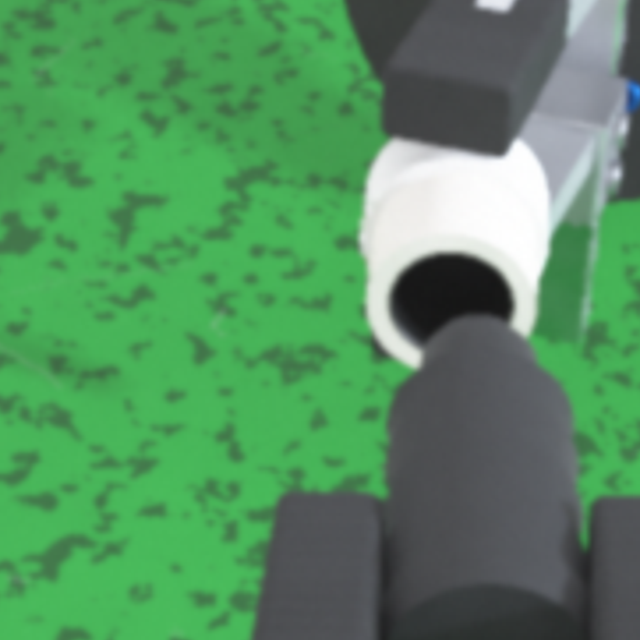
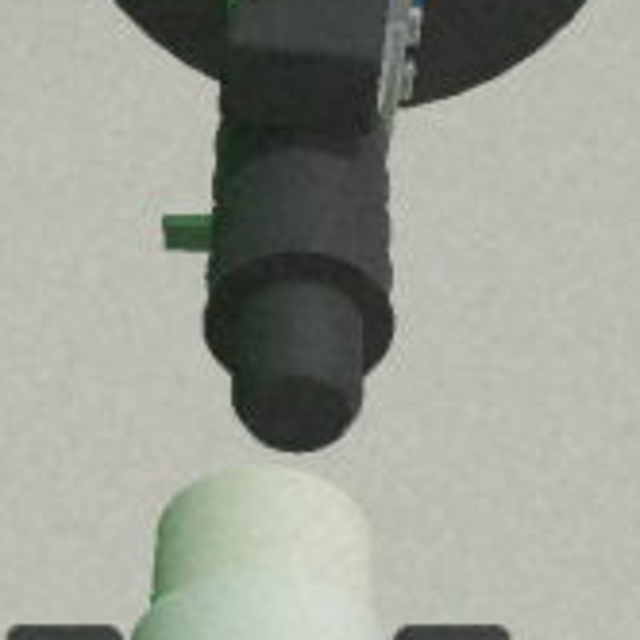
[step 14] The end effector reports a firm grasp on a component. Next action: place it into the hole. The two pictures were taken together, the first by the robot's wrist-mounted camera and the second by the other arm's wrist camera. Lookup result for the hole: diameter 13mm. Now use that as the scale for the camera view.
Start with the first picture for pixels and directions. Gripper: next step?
Move the component 3.0 mm left and 2.6 mm away from the camera. Then slide it straight in.
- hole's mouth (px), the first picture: (451, 305)
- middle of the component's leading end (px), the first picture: (478, 355)
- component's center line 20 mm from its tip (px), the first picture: (481, 477)
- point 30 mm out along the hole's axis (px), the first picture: (443, 477)
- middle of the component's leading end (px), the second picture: (296, 415)
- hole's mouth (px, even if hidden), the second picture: (263, 542)
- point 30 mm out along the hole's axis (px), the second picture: (269, 321)
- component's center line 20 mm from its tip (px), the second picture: (299, 273)
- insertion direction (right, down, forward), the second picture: [-0.02, 0.71, -0.70]
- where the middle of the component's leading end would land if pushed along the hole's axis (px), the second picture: (295, 519)
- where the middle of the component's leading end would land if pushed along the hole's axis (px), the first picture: (479, 286)
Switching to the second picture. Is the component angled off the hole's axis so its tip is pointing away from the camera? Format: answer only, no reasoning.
yes
